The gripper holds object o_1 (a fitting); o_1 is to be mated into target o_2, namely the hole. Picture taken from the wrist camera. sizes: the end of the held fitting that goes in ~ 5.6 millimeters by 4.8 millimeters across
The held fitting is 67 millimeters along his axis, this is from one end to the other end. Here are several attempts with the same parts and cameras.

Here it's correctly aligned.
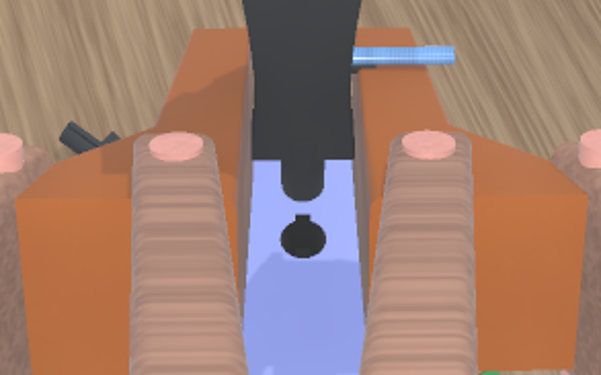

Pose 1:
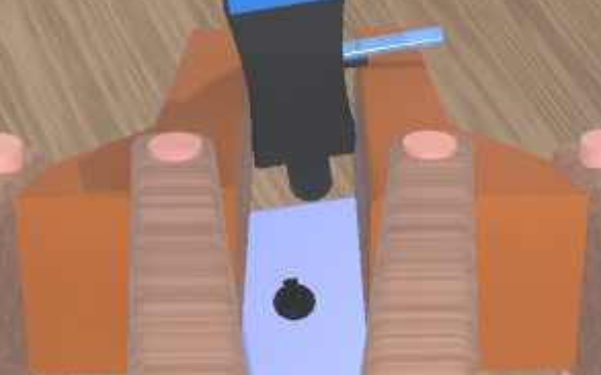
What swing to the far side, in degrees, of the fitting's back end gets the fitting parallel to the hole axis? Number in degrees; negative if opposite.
+1

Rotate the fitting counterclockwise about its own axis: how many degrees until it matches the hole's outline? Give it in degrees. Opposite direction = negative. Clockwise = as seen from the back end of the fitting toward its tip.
+2

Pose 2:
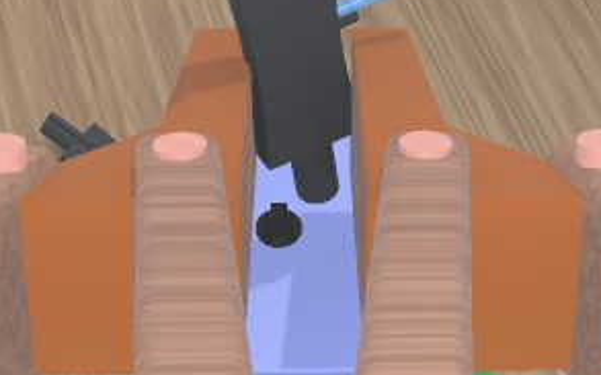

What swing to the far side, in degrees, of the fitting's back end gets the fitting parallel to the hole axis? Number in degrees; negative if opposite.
-12

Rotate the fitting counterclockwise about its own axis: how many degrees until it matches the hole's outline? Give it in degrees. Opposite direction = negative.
-28

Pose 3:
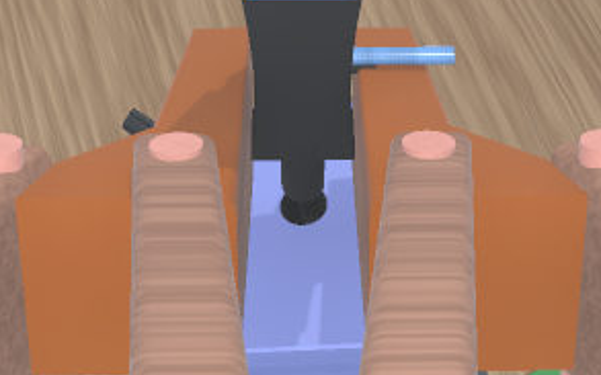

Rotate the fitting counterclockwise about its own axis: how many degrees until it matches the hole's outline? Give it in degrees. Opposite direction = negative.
-1

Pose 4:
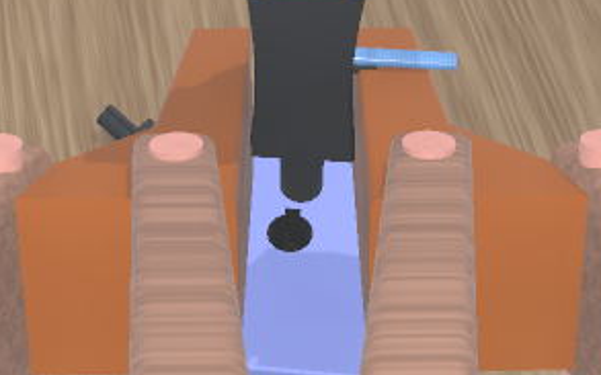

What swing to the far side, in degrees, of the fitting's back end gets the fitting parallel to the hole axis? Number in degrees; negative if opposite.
-1

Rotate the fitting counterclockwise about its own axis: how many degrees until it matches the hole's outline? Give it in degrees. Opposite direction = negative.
-3

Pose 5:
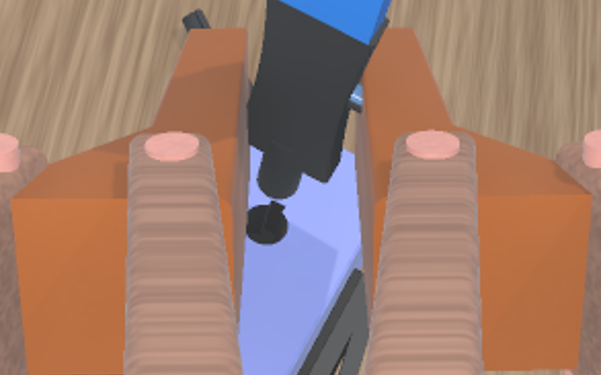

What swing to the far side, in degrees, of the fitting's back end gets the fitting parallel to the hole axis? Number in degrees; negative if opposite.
0

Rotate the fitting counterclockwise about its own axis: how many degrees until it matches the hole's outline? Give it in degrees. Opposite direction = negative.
0

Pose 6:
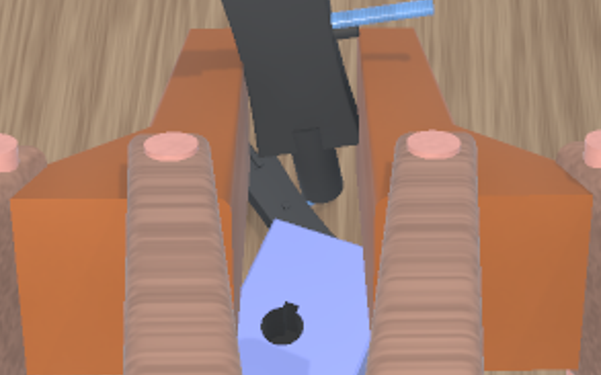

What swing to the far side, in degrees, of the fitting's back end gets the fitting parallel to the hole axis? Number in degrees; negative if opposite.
-14

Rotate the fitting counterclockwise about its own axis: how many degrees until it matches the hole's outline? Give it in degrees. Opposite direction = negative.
-22
